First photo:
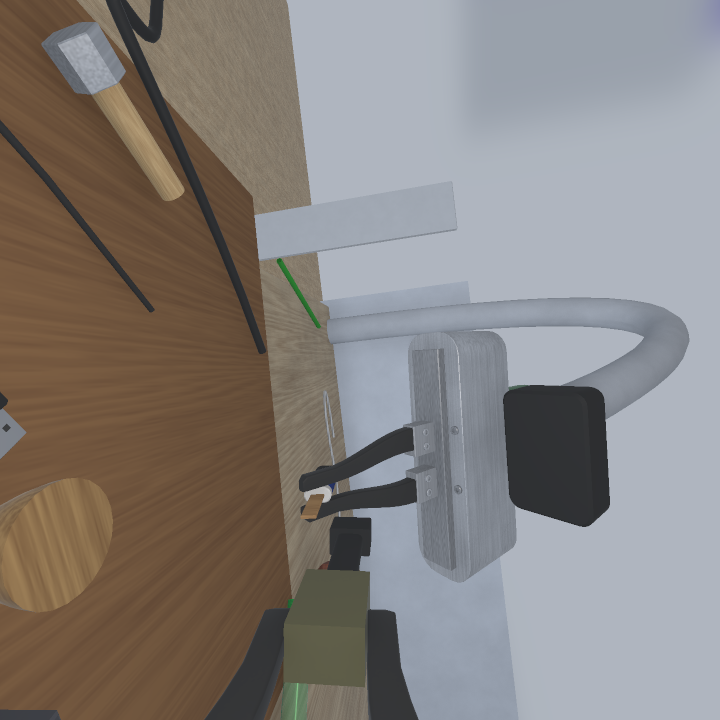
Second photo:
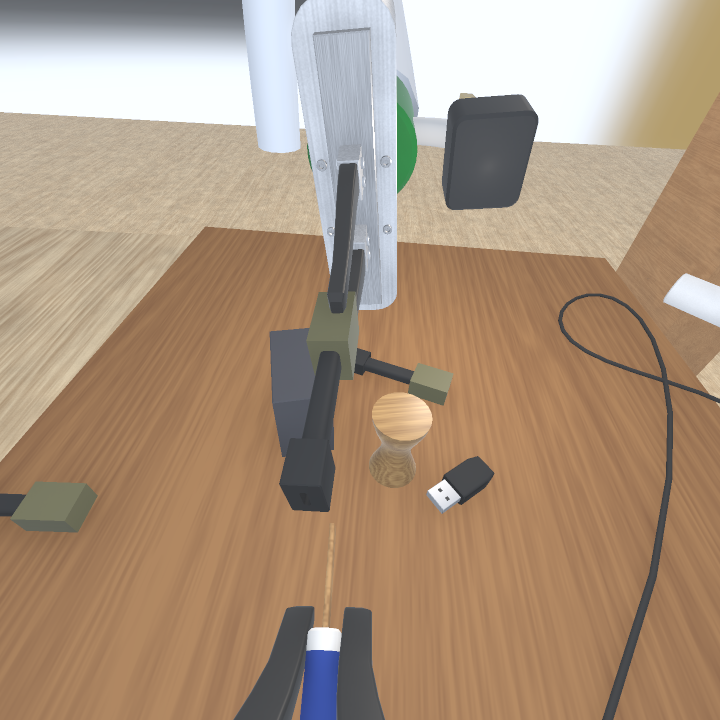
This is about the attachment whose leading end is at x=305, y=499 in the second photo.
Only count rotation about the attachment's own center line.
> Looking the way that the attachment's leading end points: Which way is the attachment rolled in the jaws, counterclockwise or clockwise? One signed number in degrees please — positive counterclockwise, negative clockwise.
0
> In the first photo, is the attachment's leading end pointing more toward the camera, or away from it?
away
